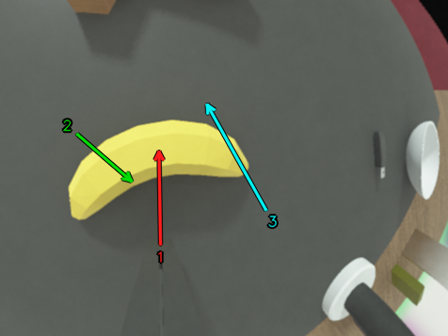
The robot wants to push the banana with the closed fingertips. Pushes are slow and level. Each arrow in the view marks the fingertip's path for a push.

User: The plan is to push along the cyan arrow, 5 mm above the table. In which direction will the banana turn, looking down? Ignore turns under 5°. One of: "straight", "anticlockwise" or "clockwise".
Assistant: anticlockwise
